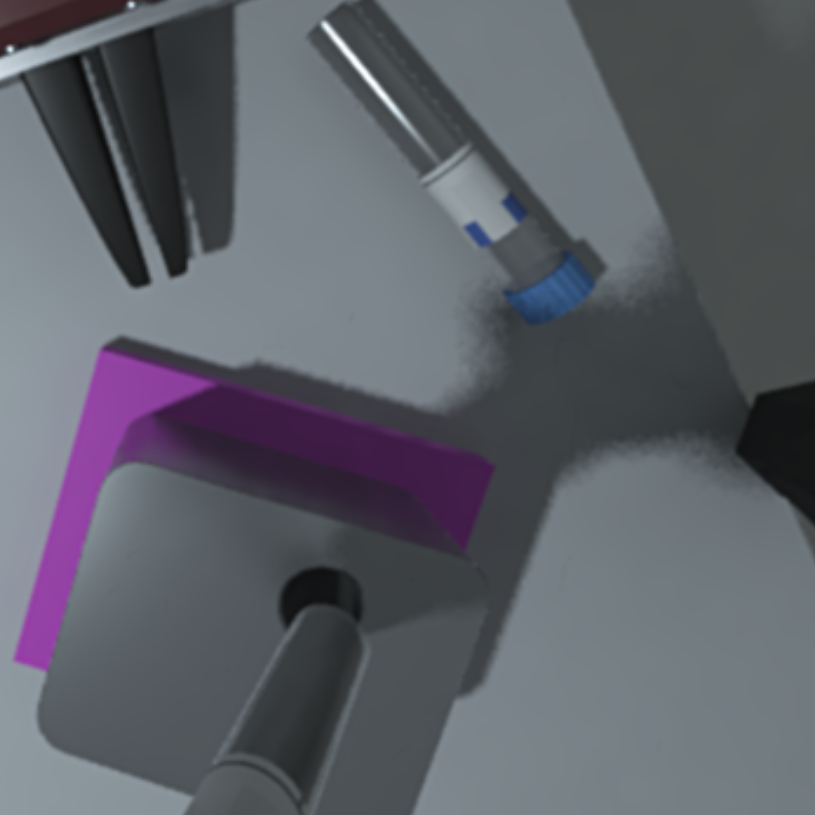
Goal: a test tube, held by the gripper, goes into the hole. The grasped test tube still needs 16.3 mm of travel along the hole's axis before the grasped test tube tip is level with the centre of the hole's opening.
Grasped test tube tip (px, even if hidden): (330, 639)
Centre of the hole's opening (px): (322, 608)
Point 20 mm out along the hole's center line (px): (335, 647)
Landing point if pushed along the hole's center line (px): (320, 608)
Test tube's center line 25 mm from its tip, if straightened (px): (350, 699)
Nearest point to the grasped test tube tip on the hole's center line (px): (332, 639)
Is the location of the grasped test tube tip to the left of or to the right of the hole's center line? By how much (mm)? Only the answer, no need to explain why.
0.4 mm left
